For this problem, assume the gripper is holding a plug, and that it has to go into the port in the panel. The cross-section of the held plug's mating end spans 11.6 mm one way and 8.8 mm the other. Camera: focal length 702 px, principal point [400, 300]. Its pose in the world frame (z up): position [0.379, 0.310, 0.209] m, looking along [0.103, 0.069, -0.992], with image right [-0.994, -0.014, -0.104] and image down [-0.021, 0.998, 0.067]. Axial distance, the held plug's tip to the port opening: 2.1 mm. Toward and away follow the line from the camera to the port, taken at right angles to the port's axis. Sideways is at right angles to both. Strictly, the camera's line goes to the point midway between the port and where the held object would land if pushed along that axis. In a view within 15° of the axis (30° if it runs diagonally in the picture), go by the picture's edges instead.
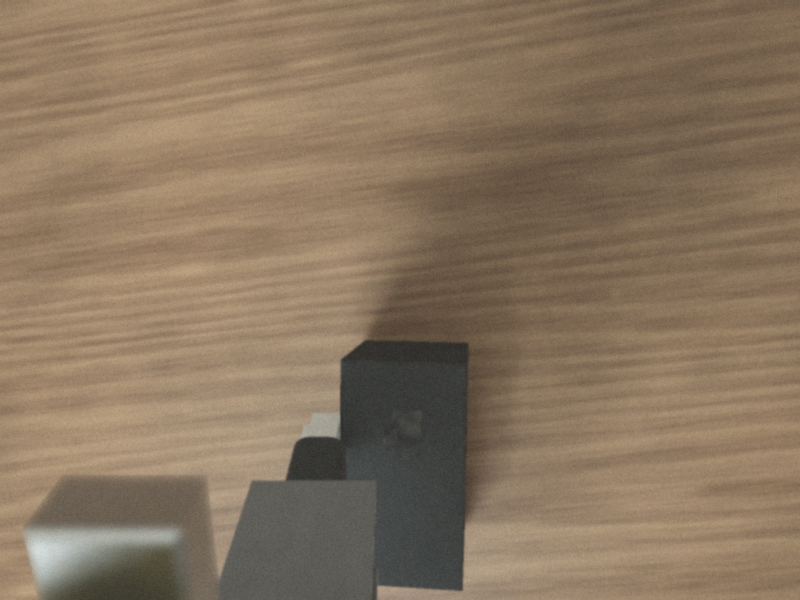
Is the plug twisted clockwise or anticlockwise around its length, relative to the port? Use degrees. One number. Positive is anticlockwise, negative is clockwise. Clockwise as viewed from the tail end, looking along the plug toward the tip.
0
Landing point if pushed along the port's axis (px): [329, 430]
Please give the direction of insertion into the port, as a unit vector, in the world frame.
[0.00, 0.00, -1.00]
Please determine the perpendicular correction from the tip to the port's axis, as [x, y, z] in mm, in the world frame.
[-19.4, 0.2, 0.0]
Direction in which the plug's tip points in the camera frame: [0.00, -0.36, 0.93]
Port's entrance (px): [406, 434]
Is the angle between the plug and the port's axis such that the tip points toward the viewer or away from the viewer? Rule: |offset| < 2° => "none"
Toward
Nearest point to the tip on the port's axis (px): [406, 437]
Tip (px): [327, 433]
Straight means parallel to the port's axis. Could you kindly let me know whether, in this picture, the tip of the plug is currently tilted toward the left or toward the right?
The tip is tilted toward the left.
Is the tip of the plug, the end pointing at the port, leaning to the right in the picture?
No
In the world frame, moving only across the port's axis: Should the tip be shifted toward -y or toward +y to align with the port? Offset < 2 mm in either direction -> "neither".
neither
